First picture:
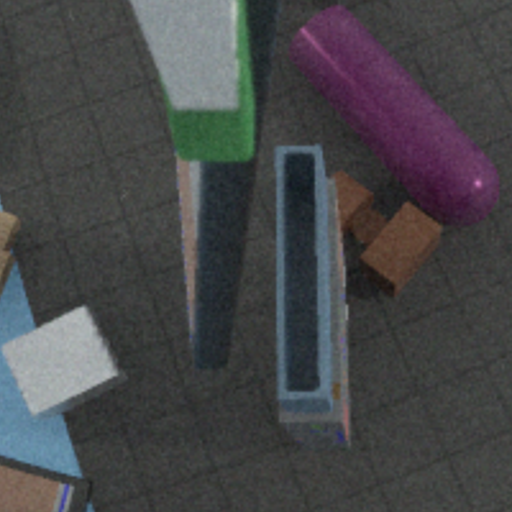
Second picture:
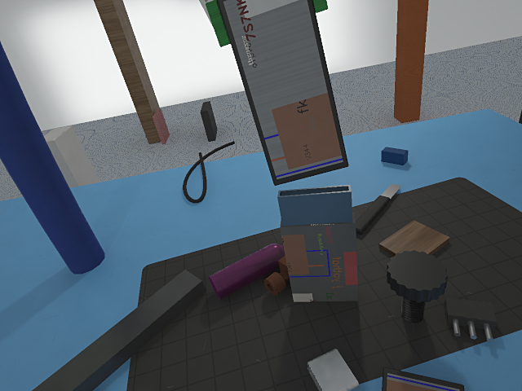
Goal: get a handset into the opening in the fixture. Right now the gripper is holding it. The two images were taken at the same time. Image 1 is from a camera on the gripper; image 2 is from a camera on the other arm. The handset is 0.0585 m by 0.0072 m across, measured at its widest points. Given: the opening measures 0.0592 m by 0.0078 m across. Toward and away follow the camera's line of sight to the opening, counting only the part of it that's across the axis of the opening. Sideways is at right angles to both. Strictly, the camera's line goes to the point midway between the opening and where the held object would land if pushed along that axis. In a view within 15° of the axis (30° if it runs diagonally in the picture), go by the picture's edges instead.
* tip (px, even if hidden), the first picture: [198, 241]
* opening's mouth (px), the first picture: [300, 268]
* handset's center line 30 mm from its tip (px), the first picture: [201, 178]
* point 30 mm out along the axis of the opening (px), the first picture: [290, 234]
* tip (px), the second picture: [310, 175]
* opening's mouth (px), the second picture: [313, 191]
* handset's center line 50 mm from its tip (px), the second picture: [294, 112]
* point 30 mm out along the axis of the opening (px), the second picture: [310, 160]
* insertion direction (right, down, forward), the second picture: [0.18, 0.83, 0.52]
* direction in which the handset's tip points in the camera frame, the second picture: [0.29, 0.89, 0.34]
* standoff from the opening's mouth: 27 mm
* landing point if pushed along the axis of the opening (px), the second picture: [313, 204]
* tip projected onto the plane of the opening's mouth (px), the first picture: [216, 271]

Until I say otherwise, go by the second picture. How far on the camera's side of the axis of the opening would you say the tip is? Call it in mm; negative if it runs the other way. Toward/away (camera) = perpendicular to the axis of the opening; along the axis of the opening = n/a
+20

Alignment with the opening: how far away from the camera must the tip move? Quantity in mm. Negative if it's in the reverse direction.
+20

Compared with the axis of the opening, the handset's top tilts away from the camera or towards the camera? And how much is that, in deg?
away, 10 deg

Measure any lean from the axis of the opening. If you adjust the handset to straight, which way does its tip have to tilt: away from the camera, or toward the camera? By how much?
Away from the camera, 10 degrees

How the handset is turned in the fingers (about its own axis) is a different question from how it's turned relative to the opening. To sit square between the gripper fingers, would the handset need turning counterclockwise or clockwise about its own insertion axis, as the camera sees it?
Clockwise

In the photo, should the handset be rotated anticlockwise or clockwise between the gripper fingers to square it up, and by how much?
It should be rotated 6° clockwise between the fingers.

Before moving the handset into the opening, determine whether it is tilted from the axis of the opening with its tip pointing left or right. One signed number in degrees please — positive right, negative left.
+8

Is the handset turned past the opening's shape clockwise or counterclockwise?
counterclockwise

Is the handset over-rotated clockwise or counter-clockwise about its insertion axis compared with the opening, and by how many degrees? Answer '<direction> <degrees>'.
counter-clockwise 6
